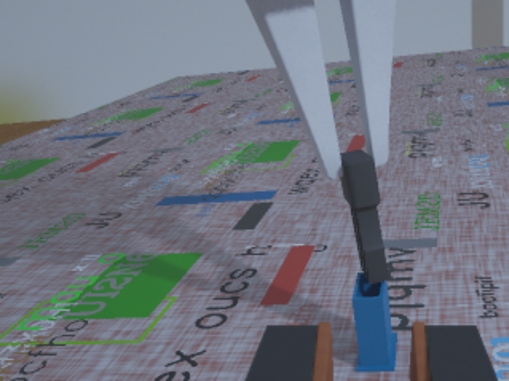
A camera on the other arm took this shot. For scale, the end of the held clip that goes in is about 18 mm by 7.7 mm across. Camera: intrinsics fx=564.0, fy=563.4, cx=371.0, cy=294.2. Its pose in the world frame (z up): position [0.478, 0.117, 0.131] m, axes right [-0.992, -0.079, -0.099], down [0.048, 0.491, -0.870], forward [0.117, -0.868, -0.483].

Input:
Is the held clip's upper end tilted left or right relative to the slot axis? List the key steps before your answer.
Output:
Bottom at (374, 274)
30 mm back along its center line: (361, 199)
If it were straight, that would be at (366, 200)
The difference has a component of 5.0 px left
At about 2.76 px/mm, that's 5.0 / 2.76 = 1.8 mm
Its upper end leans asin(1.8 / 30) = 3° that way, so its bottom points right
=> Left
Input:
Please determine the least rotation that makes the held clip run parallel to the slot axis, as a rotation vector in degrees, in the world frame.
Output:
[-5, -4, 0]
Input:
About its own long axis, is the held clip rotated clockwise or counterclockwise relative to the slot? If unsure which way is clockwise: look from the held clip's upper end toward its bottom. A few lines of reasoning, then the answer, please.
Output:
Across its bottom, its midline runs from (365, 277) to (384, 272)
Matched to the slot, that would run from (365, 275) to (384, 273)
So it's rolled about 17° counterclockwise
=> Counterclockwise
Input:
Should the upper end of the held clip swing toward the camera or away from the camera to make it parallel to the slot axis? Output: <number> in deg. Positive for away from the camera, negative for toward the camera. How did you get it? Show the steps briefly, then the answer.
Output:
If it were straight, the held clip would be seen about 63° from end-on
It's seen about 68° from end-on
Its upper end leans 68 - 63 = 5° away from the camera, so its bottom points toward the camera
=> -5
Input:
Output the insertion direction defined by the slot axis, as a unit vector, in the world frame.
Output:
[0.00, 0.00, -1.00]
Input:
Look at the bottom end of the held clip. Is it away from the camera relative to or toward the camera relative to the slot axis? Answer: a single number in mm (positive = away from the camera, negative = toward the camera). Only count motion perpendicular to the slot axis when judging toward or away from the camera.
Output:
5.7
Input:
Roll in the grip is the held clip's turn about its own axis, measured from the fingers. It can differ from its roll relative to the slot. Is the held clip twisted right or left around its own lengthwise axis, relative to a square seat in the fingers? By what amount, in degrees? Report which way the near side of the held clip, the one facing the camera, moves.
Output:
Left, 19°
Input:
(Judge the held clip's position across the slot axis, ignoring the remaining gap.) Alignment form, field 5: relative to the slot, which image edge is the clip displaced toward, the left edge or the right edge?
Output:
Right edge
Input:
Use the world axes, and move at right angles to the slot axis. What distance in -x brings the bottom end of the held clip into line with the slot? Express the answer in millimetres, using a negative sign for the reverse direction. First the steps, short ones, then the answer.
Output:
Move right ≈ -2.4 mm, along [-0.99, -0.13, 0.00]
Move away from the camera ≈ -5.7 mm, along [0.13, -0.99, 0.00]
x: -2.4 × -0.99 + -5.7 × 0.13 = 1.6 mm
=> -1.6
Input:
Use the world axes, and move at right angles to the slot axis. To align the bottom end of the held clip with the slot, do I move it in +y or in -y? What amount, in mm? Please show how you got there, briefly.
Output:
Move right ≈ -2.4 mm, along [-0.99, -0.13, 0.00]
Move away from the camera ≈ -5.7 mm, along [0.13, -0.99, 0.00]
y: -2.4 × -0.13 + -5.7 × -0.99 = 6.0 mm
=> +y, 6.0 mm
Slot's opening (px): (369, 284)
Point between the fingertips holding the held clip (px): (357, 171)
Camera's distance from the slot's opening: 21.3 cm
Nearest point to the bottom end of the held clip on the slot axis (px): (369, 282)
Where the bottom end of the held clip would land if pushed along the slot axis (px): (375, 277)
